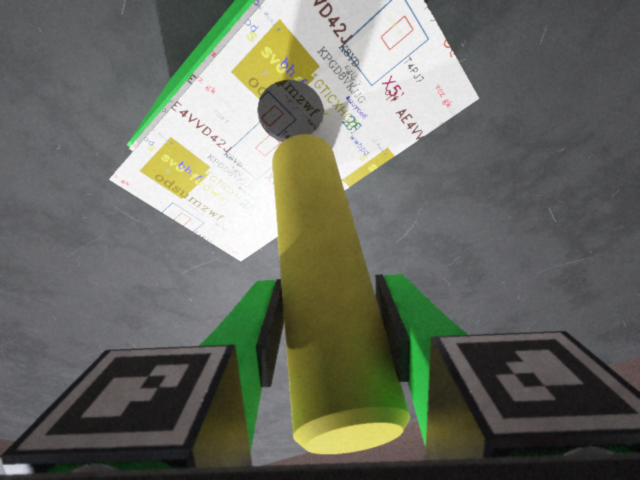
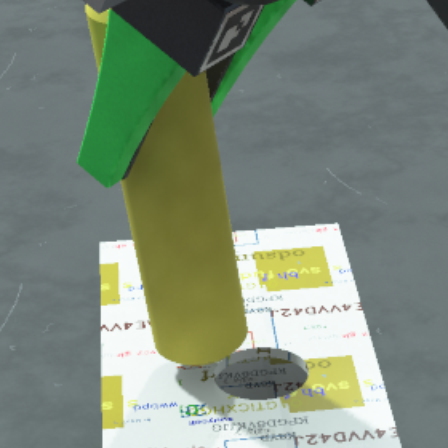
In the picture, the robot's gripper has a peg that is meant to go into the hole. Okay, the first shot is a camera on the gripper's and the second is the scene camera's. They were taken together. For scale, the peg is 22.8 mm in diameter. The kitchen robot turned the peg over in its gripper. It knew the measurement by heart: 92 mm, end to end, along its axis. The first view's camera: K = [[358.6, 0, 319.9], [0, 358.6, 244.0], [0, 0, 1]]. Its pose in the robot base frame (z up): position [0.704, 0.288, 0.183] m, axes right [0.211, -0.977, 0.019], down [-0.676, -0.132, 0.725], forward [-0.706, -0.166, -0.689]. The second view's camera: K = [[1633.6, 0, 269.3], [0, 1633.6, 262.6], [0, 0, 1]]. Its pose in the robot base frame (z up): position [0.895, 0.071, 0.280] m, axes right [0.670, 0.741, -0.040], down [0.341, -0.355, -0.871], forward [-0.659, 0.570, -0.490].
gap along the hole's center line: 0.0060 m
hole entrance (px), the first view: x=290, y=113
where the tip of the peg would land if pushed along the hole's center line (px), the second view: x=203, y=362
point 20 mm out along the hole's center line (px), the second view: x=257, y=301

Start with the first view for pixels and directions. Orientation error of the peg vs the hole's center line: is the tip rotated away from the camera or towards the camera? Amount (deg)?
towards, 1 deg

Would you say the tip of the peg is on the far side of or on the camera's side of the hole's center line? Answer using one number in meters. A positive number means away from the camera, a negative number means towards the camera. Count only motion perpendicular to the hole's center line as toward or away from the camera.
0.0141

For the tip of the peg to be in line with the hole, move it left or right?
left

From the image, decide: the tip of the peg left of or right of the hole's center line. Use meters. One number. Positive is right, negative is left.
0.0051
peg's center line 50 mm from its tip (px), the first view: x=322, y=266
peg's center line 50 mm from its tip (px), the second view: x=169, y=164

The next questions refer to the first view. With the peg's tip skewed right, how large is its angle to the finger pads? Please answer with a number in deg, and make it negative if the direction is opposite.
-7
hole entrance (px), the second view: x=261, y=373
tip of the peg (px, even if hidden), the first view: x=303, y=159

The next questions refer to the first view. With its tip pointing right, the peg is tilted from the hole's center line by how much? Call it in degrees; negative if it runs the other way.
-7
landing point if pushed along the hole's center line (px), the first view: x=303, y=150
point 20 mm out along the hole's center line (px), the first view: x=288, y=144
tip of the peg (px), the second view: x=202, y=341
